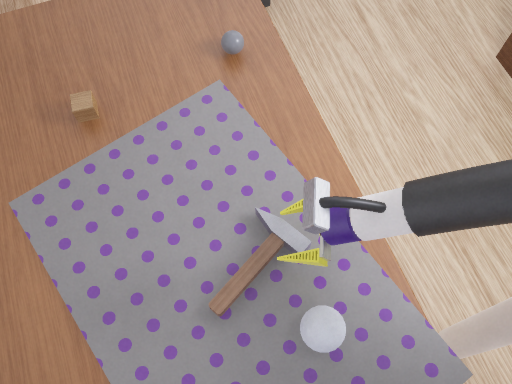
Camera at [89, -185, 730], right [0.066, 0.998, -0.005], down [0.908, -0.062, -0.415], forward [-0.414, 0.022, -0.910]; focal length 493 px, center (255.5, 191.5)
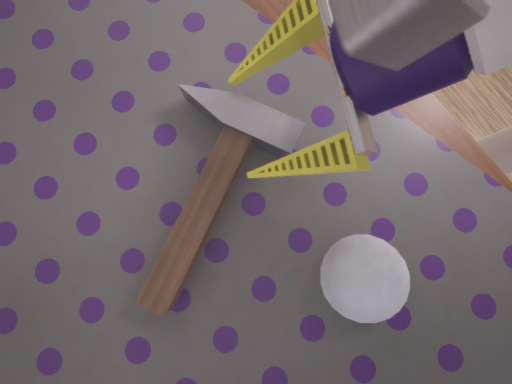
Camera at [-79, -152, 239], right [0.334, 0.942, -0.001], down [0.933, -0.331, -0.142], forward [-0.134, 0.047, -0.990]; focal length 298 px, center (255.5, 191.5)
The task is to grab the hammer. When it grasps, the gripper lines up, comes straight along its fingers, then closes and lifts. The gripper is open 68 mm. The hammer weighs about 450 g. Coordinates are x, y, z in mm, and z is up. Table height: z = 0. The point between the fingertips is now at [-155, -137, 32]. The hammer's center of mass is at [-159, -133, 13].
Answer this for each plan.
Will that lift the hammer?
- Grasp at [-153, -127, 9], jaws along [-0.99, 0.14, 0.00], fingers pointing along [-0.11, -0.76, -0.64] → Yes
